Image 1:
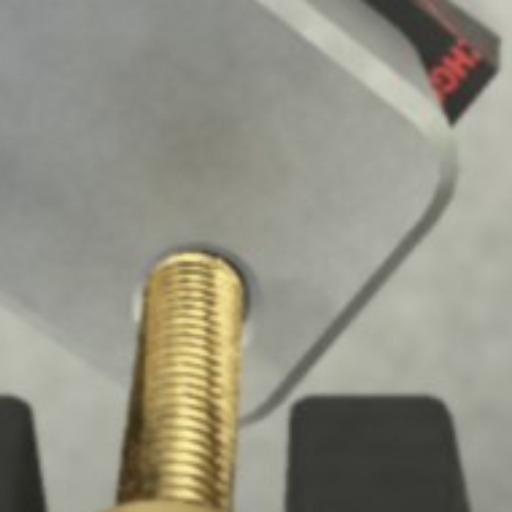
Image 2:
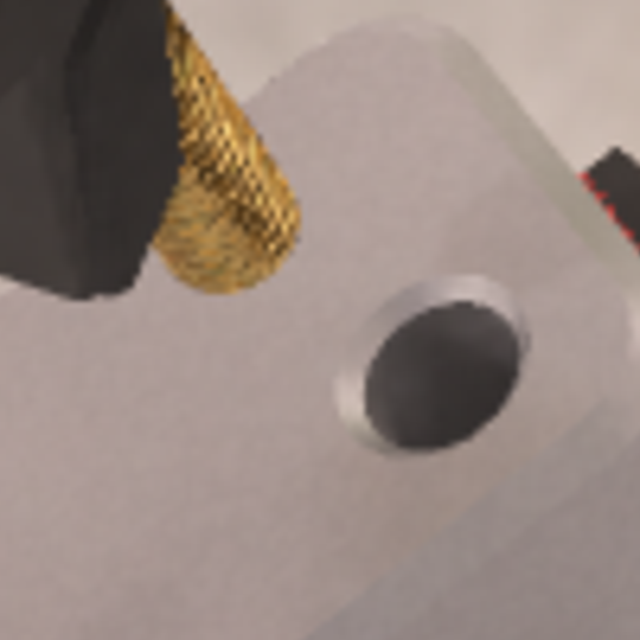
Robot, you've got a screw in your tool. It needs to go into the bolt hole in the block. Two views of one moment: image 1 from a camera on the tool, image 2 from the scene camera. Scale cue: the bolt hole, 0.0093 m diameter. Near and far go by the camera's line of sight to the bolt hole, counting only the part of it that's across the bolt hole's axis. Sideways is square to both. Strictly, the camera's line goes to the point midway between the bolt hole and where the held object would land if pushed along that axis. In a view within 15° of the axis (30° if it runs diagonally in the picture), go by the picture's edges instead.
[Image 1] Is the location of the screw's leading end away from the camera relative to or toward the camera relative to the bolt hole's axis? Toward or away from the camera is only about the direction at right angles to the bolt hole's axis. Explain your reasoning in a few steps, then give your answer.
Image 1: tip at (193, 294), bolt hole at (198, 304)
Image 2: tip at (232, 232), bolt hole at (432, 365)
Let g be the gap along the axis, d the offset away from image 1's camera, and s the offset to the right in image 1
s ≈ -0.4 mm
In image 1 it looks -0.8 mm out along the axis: 0.37 g + 0.93 d = -0.8
In image 2 it looks 12.2 mm out along the axis: 0.66 g - 0.63 d + 0.41 s = 12.2
Solving: g = 13.0 mm, d = -6.0 mm
Final answer: toward

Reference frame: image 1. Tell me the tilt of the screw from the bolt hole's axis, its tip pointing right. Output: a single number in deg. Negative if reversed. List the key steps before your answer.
Tip at (193, 294)
20 mm back along its center line: (180, 442)
If it were straight, that would be at (189, 402)
The difference has a component of 8.1 px left
At about 14.56 px/mm, that's 8.1 / 14.56 = 0.6 mm
Its rear end leans asin(0.6 / 20) = 2° that way, so its tip points right
Final answer: 2

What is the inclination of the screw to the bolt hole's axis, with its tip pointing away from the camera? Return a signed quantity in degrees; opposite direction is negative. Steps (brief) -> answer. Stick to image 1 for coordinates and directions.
Tip at (193, 294)
20 mm back along its center line: (180, 442)
If it were straight, that would be at (189, 402)
The difference has a component of 42.1 px away from the camera
At about 13.1 px/mm, that's 42.1 / 13.1 = 3.2 mm
Its rear end leans asin(3.2 / 20) = 9° that way, so its tip points toward the camera
Final answer: -9
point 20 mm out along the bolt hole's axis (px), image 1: (194, 402)
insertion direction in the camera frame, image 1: [0.00, -0.48, 0.87]
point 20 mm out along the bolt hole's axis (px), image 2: (269, 170)
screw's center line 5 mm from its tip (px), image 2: (202, 187)
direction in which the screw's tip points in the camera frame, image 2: [0.33, 0.49, 0.81]
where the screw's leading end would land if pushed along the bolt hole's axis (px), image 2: (338, 356)
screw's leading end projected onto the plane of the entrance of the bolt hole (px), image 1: (196, 239)
